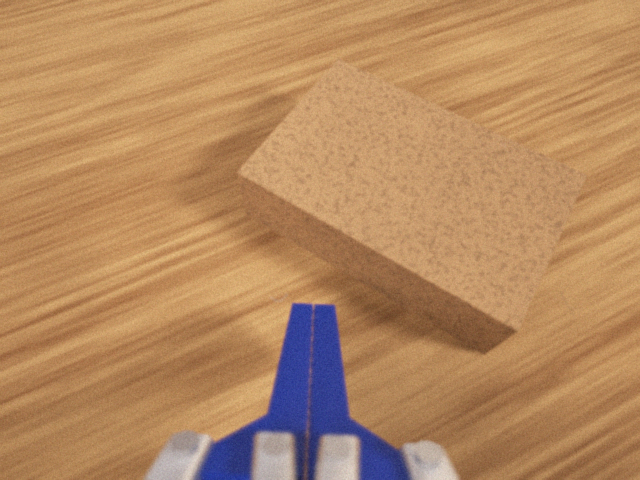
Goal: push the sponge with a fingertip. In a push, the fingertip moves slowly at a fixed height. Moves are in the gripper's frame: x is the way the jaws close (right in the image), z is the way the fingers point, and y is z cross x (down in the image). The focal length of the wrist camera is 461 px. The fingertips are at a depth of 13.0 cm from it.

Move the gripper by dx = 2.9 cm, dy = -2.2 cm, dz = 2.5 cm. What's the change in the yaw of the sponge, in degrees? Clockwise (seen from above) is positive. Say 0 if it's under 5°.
-13

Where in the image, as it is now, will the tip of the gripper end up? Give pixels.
(408, 233)

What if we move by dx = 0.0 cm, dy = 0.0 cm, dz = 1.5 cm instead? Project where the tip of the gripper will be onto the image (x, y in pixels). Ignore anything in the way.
(313, 304)

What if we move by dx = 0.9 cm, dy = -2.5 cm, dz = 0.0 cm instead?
(348, 252)
